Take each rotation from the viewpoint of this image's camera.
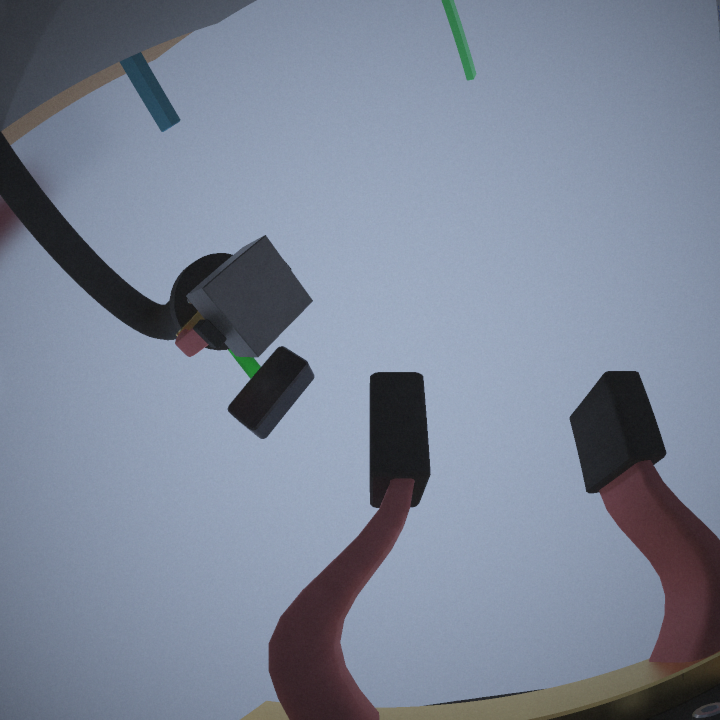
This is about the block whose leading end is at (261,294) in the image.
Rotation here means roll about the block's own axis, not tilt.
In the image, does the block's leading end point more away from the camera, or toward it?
Toward
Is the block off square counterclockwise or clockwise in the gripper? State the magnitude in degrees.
Clockwise, 5°
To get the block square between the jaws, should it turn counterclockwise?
Yes
